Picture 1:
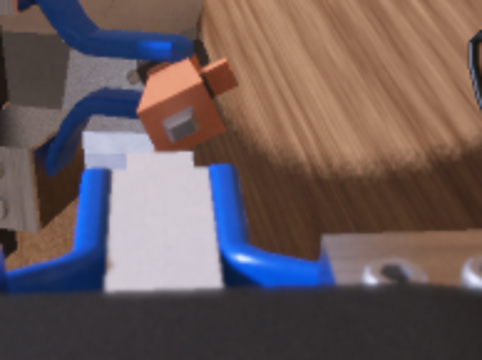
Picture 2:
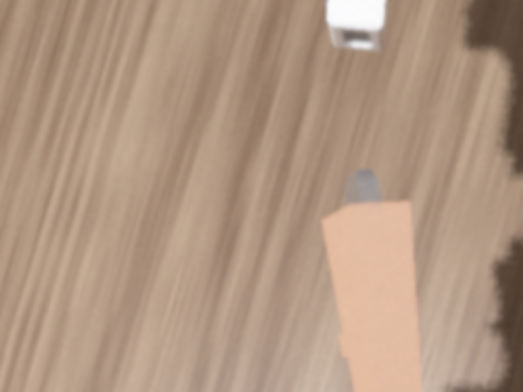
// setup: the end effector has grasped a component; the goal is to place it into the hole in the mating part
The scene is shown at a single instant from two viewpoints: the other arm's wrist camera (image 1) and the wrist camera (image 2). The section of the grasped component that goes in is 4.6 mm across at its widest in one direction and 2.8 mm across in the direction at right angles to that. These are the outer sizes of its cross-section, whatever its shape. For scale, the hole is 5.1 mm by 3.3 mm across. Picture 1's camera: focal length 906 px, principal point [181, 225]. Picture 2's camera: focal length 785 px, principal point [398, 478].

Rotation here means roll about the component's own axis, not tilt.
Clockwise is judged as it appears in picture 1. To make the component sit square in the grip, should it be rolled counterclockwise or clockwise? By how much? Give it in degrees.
24.0 deg clockwise
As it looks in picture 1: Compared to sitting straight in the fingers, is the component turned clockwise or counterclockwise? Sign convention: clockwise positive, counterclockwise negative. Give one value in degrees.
-24.0
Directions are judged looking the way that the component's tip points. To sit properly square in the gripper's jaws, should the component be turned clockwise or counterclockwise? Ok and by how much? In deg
24.0 deg counterclockwise
